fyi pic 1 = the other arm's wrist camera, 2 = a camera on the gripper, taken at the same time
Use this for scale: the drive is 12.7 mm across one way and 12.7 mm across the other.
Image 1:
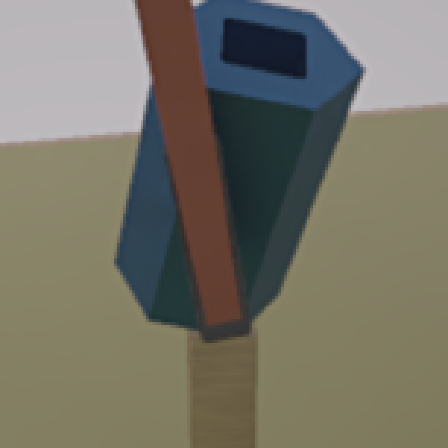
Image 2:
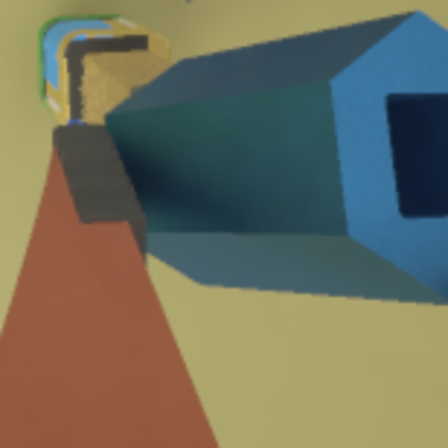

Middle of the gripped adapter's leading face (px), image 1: (196, 280)
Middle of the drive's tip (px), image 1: (221, 323)
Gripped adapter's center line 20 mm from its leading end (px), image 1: (222, 190)
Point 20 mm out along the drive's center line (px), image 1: (221, 218)
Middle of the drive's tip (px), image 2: (173, 126)
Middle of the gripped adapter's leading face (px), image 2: (189, 170)
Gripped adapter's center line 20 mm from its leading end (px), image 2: (281, 164)
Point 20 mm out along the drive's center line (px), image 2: (212, 154)
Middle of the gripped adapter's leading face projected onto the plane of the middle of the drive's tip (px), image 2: (173, 157)
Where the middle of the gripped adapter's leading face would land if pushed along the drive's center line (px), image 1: (197, 324)
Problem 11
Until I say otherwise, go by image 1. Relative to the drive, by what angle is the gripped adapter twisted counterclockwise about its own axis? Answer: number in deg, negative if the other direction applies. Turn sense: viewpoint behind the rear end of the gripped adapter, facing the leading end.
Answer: -4
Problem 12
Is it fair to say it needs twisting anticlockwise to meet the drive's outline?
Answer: Yes
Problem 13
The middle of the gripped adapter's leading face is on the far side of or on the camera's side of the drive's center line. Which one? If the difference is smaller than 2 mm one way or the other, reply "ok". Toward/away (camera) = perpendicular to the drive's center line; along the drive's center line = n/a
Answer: ok
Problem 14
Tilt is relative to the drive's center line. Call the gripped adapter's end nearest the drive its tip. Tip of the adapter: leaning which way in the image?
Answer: Left
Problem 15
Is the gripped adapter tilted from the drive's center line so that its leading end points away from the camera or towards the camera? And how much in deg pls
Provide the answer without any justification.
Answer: 21° away
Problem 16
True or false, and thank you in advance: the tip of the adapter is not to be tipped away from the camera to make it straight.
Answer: True
